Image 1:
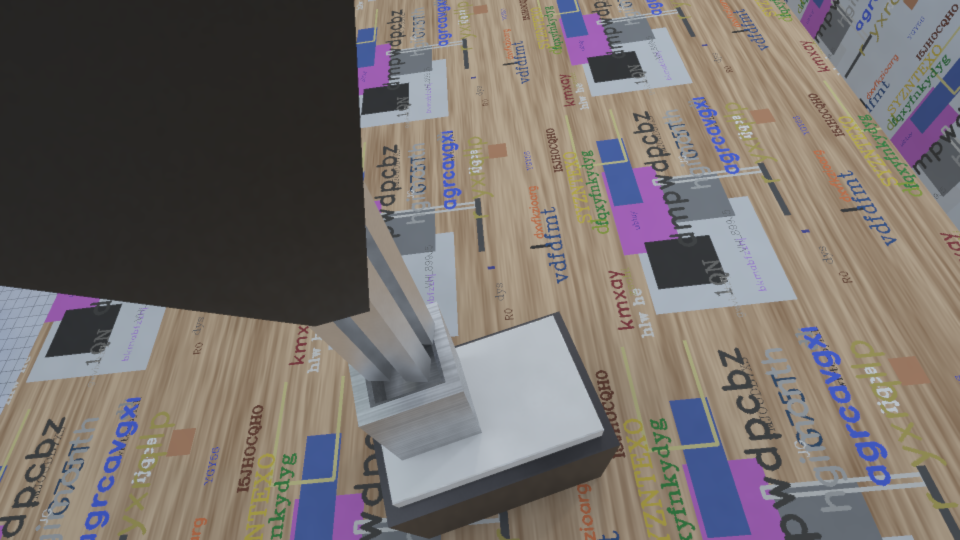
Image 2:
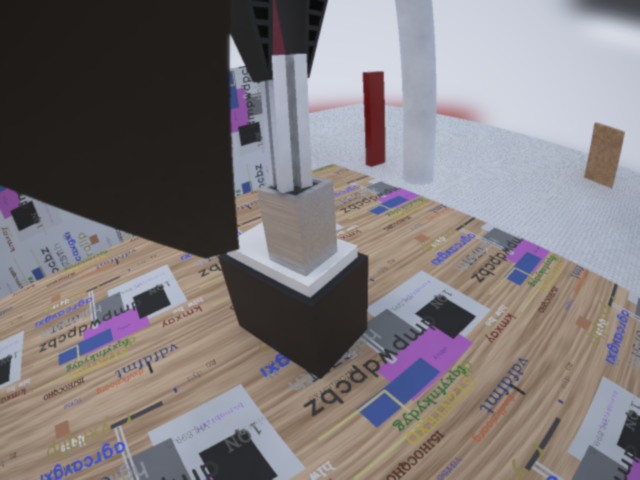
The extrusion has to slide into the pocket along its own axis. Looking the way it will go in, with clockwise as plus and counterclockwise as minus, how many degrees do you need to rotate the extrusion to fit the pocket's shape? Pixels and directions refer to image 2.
-20.5°
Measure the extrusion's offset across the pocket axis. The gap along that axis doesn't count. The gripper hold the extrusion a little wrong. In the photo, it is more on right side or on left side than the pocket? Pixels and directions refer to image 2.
Left side
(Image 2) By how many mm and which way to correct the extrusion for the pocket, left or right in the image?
3 mm right
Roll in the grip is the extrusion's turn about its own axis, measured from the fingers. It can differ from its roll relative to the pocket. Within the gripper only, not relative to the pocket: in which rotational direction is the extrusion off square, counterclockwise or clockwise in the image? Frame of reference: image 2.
Clockwise
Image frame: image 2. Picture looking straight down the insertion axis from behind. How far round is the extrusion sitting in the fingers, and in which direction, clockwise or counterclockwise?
20.2° clockwise
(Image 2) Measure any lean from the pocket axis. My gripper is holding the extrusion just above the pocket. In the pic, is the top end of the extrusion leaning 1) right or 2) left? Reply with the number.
1
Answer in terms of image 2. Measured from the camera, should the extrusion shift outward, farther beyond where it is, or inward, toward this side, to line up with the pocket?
Outward
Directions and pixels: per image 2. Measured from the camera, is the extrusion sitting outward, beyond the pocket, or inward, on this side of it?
Inward
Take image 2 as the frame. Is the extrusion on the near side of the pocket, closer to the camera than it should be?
Yes
